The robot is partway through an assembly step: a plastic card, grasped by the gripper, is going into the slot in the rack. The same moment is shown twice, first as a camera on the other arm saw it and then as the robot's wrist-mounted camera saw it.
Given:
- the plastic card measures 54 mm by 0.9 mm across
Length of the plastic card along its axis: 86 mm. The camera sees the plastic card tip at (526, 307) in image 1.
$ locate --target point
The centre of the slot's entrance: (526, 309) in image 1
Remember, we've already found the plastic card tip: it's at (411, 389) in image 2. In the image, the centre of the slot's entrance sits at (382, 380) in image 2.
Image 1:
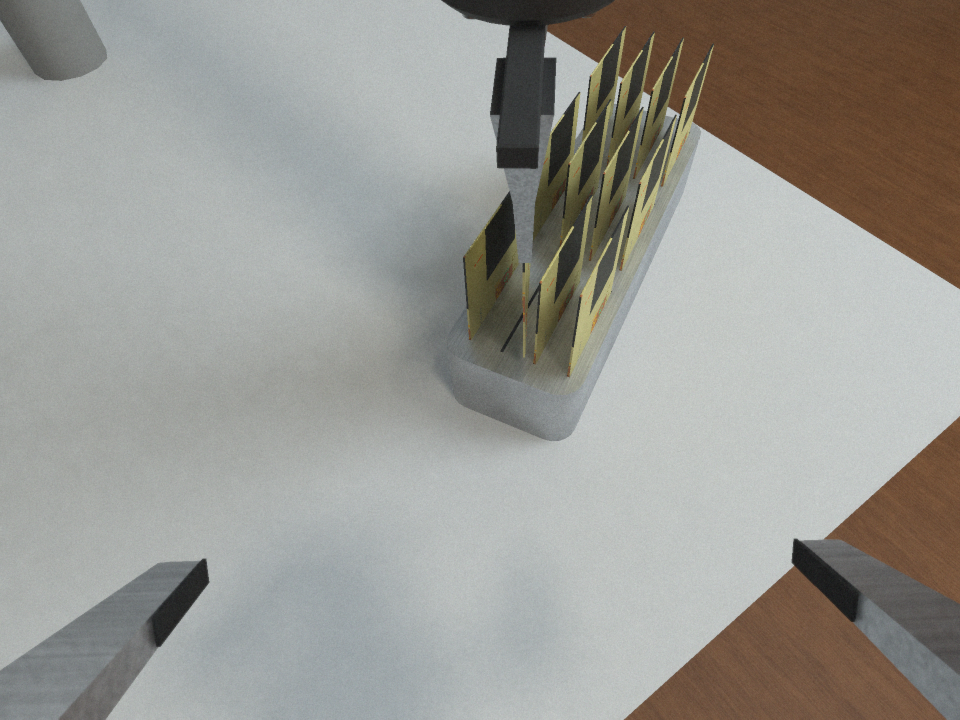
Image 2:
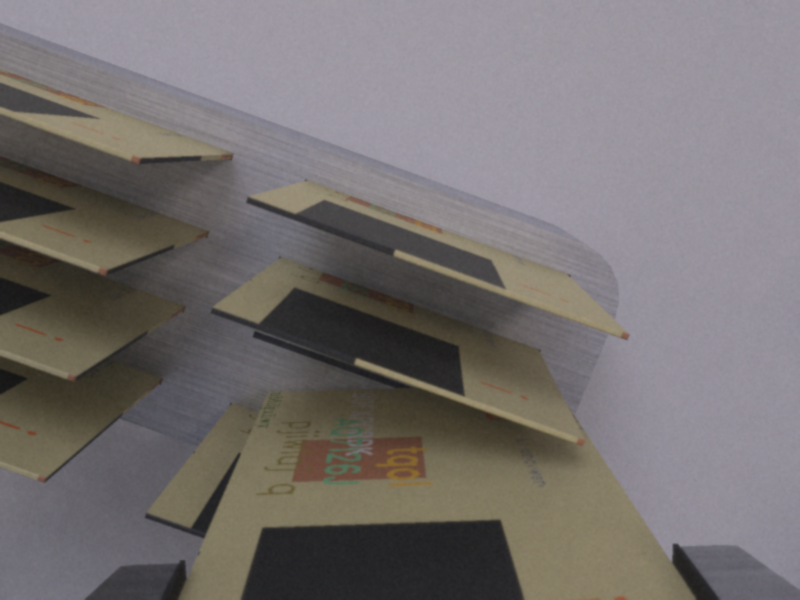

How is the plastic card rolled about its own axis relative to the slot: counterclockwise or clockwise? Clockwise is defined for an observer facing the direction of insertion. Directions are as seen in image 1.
Counterclockwise
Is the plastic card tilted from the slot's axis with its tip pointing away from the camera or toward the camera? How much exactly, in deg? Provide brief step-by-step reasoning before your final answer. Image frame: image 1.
Tip at (526, 307)
20 mm back along its center line: (527, 278)
If it were straight, that would be at (528, 276)
The difference has a component of 2.0 px toward the camera
At about 1.74 px/mm, that's 2.0 / 1.74 = 1.1 mm
Its tail end leans asin(1.1 / 20) = 3° that way, so its tip points away from the camera
Final answer: 3 degrees away
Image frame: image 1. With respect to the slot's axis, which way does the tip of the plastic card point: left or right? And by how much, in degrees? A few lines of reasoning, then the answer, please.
Tip at (526, 307)
20 mm back along its center line: (527, 278)
If it were straight, that would be at (528, 276)
The difference has a component of 1.2 px left
At about 2.37 px/mm, that's 1.2 / 2.37 = 0.5 mm
Its tail end leans asin(0.5 / 20) = 1° that way, so its tip points right
Final answer: 1 degree right
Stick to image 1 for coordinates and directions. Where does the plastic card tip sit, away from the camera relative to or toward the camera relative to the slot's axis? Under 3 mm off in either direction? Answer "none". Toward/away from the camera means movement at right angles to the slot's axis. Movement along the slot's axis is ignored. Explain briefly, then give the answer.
Image 1: tip at (526, 307), slot at (526, 309)
Image 2: tip at (411, 389), slot at (382, 380)
Let g be the gap along the axis, d the offset away from image 1's camera, and s the offset to the right in image 1
s ≈ 0.3 mm
In image 1 it looks 0.9 mm out along the axis: 0.65 g + 0.76 d = 0.9
In image 2 it looks 5.7 mm across the axis (right is positive): -0.97 d - 0.25 s = 5.7
Solving: g = 8.3 mm, d = -6.0 mm
Final answer: Toward
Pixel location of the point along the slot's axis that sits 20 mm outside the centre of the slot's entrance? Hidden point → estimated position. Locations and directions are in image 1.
(527, 279)
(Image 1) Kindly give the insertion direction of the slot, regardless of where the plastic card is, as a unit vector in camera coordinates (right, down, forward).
[0.03, 0.57, 0.82]
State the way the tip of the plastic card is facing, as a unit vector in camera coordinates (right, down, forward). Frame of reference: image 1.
[0.06, 0.52, 0.85]
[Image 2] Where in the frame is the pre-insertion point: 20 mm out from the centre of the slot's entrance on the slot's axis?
(375, 410)
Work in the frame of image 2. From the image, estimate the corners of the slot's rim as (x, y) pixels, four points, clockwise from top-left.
(258, 332), (507, 421), (505, 427), (256, 338)
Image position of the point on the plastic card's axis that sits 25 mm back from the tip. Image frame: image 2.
(416, 437)
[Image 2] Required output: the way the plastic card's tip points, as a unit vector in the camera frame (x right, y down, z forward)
[-0.02, -0.20, 0.98]
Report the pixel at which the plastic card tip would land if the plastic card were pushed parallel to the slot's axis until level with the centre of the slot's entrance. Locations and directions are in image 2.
(412, 377)
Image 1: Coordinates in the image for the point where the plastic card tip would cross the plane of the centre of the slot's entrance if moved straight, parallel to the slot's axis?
(526, 319)
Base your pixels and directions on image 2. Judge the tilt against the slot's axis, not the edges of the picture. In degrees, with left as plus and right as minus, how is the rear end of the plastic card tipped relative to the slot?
-4°
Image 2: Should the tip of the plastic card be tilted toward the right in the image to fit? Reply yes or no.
yes
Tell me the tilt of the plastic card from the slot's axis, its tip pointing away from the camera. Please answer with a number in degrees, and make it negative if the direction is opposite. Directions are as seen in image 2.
-1
